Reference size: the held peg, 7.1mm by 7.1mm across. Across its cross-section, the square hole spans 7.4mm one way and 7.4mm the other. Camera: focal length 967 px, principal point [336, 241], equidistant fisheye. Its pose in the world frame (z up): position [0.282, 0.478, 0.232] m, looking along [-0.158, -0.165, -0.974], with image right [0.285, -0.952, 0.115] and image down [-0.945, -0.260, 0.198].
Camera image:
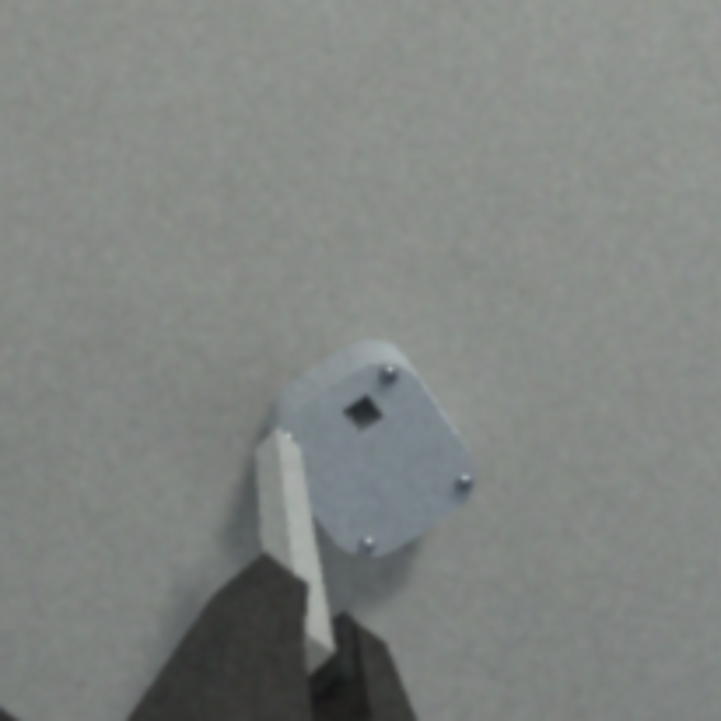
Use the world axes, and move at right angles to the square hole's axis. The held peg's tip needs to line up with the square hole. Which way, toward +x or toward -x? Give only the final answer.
+x
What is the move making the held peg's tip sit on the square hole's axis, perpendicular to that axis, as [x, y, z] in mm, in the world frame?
[9.7, -19.0, 0.0]
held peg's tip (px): [277, 447]
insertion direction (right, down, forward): [-0.11, -0.20, 0.97]
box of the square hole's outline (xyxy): [341, 393, 384, 434]
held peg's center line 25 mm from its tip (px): [283, 496]
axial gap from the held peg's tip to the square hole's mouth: 8.9 mm
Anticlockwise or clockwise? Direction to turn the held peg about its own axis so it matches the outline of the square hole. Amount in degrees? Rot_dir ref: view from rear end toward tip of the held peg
Can't tell exactly from this view: probably between 17° clockwise and 13° anticlockwise. I'd look again from closer, or from another side.
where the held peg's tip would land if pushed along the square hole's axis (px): [275, 432]
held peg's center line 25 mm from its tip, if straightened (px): [284, 495]
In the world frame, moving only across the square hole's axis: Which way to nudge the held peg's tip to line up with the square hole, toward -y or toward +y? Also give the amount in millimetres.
19.0 mm -y
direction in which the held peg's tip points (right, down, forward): [-0.10, -0.21, 0.97]
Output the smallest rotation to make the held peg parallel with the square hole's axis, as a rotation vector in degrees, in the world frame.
[1, 1, 0]
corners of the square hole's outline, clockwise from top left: [341, 410], [367, 393], [384, 417], [358, 434]
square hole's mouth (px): [363, 414]
